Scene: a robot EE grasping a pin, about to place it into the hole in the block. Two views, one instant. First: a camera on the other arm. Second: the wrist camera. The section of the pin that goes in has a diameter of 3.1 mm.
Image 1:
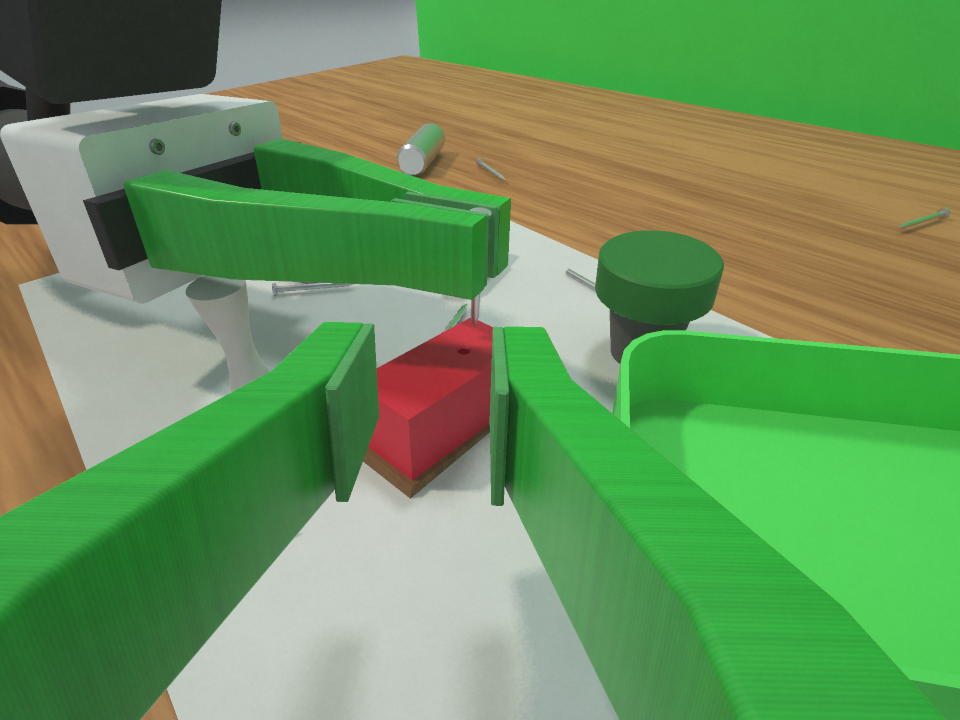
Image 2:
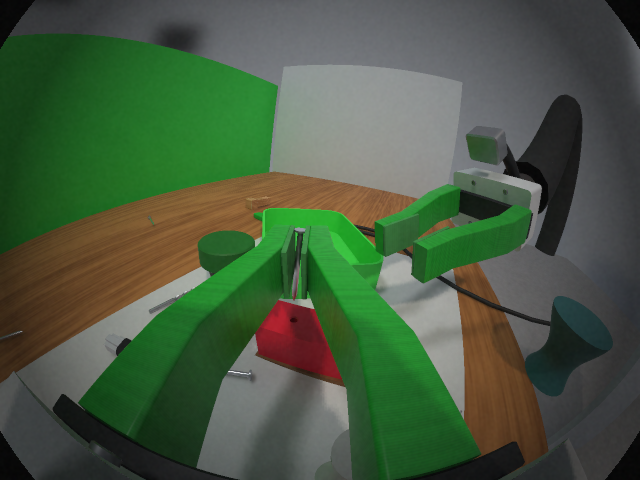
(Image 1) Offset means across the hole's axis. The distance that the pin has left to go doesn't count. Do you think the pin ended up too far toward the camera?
Yes
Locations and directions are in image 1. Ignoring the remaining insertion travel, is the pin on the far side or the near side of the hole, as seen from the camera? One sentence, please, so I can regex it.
It is on the near side.
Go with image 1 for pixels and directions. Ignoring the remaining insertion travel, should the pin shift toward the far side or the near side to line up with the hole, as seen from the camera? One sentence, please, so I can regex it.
It should shift toward the far side.
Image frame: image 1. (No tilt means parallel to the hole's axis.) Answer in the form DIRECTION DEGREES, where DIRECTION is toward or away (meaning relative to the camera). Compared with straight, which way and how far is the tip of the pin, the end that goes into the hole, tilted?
away 6
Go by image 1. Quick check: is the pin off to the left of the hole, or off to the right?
It's off to the right.
